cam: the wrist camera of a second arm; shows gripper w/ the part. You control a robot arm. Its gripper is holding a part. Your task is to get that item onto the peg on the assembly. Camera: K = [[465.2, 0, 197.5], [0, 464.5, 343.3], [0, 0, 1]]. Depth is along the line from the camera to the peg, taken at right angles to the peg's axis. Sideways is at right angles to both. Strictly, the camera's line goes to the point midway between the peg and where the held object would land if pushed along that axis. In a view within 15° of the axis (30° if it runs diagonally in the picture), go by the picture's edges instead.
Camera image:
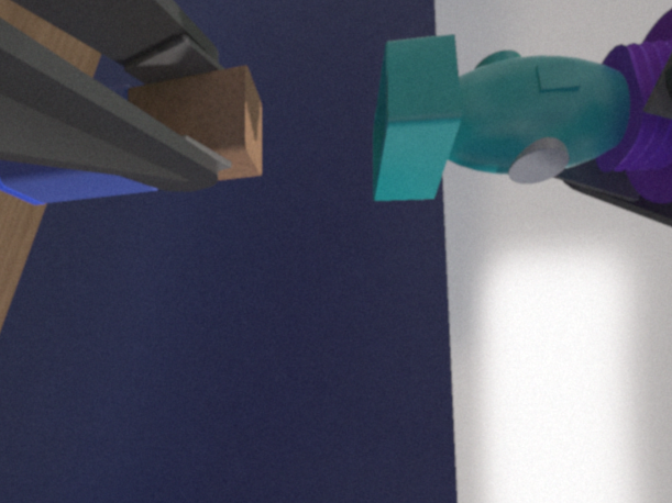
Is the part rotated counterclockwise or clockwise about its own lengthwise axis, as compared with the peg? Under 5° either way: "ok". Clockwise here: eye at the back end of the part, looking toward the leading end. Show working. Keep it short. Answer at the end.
Across its leading end, its midline runs from (372, 164) to (386, 77)
Matched to the peg, that would run from (373, 147) to (386, 98)
So it's rolled about 23° clockwise
So: Clockwise
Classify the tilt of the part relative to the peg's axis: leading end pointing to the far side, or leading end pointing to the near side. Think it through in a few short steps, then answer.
If it were straight, the part would be seen about 93° from end-on
It's seen about 95° from end-on
Its back end leans 95 - 93 = 2° to the far side, so its leading end points to the near side
So: Near side
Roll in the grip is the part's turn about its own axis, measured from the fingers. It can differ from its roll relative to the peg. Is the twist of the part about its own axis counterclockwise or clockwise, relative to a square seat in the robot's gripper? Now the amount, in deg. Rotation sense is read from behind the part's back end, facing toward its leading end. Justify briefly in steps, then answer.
Across its leading end, its midline runs from (372, 164) to (386, 77)
Square in the fingers, that would run from (373, 147) to (386, 98)
So it's rolled about 23° clockwise
So: 23° clockwise
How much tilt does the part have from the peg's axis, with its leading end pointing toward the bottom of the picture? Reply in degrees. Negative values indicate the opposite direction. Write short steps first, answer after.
Leading end at (379, 125)
50 mm back along its center line: (632, 107)
If it were straight, that would be at (642, 89)
The difference has a component of 18.1 px toward the bottom of the picture
At about 5.52 px/mm, that's 18.1 / 5.52 = 3.3 mm
Its back end leans asin(3.3 / 50) = 4° that way, so its leading end points toward the top of the picture
So: -4
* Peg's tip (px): (254, 124)
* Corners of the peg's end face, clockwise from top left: (245, 60), (261, 103), (261, 177), (245, 148)
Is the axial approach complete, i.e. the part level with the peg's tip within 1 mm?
No
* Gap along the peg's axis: 29.5 mm
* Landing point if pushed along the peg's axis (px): (256, 142)
